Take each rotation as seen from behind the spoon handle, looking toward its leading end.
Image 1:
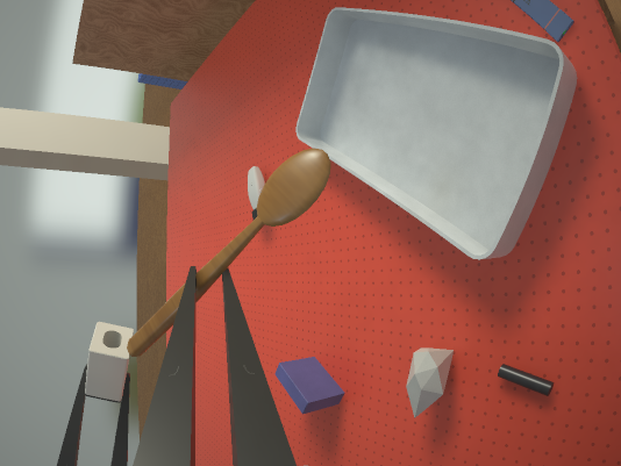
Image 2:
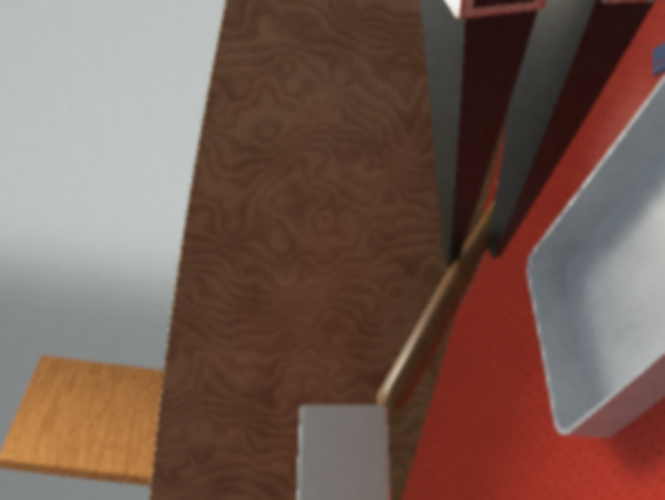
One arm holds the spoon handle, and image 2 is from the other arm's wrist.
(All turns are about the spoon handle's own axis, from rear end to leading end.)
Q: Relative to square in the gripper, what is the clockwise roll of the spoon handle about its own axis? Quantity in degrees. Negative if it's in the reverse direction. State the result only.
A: -34
